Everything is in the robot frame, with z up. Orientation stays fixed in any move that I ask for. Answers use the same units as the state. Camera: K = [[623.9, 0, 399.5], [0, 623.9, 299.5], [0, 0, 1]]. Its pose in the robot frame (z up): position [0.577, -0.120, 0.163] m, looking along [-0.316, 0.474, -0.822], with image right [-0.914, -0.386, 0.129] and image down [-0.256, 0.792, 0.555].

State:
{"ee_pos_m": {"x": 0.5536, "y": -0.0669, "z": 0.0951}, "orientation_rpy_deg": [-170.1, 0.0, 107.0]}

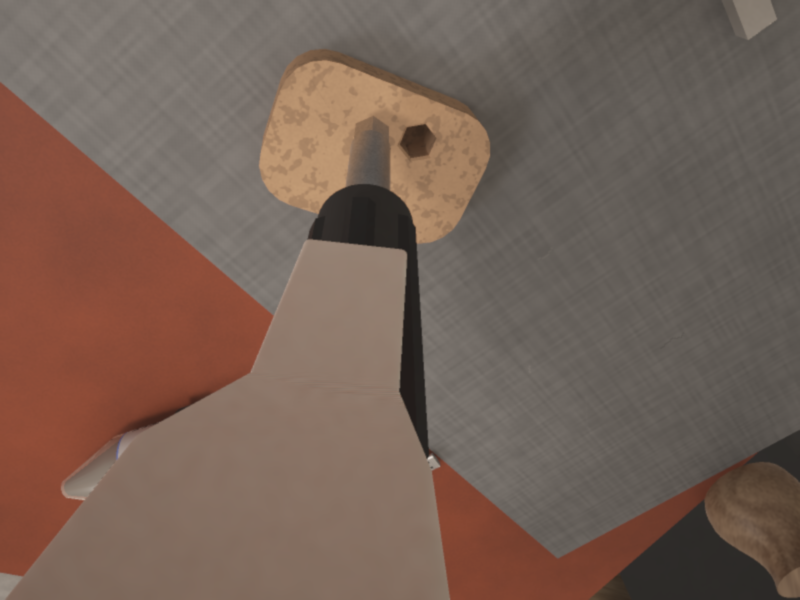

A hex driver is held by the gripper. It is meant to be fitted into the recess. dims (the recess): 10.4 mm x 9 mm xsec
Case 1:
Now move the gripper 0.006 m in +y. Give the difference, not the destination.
{"x": 0.0000, "y": 0.0060, "z": 0.0000}
